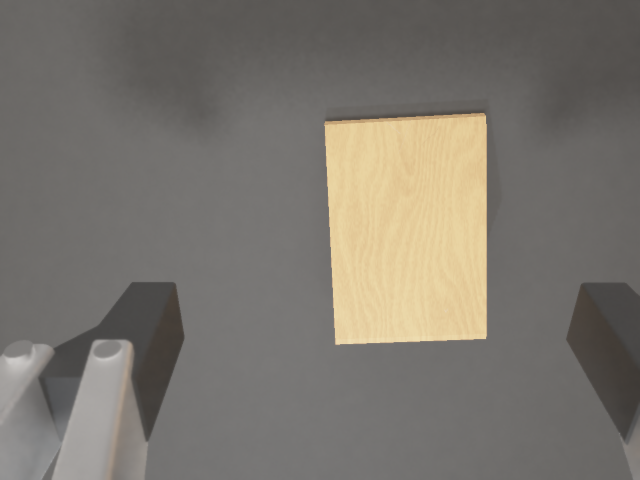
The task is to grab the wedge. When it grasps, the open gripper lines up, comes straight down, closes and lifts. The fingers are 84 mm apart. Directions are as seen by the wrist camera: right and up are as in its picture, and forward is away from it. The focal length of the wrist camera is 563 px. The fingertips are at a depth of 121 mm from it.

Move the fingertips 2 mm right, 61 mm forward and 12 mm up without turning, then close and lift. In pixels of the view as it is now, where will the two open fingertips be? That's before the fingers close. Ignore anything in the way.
[233, 250] and [494, 250]

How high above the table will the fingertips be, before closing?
8 mm

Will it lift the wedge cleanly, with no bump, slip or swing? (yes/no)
yes

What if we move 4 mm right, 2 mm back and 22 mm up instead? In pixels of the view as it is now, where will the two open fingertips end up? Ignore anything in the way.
[197, 207] and [597, 207]
